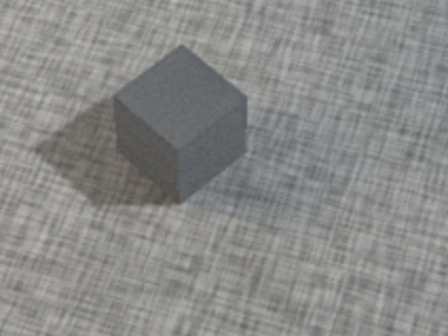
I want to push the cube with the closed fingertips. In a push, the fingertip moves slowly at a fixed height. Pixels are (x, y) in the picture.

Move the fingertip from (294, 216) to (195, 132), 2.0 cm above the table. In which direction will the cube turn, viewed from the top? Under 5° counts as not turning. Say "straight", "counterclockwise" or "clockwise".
straight
